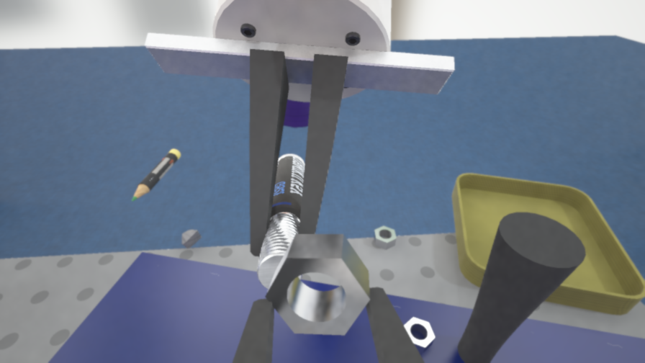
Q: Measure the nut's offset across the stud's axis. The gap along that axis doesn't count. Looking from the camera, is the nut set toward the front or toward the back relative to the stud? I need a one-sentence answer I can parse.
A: It is set toward the front.
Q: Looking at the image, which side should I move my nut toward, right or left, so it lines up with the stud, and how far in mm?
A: Left, 10.3 mm
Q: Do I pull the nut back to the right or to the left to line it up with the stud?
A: left
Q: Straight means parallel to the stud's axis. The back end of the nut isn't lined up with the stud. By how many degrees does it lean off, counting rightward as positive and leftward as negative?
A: -10°
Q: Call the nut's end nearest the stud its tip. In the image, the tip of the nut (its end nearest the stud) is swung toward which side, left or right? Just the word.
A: right
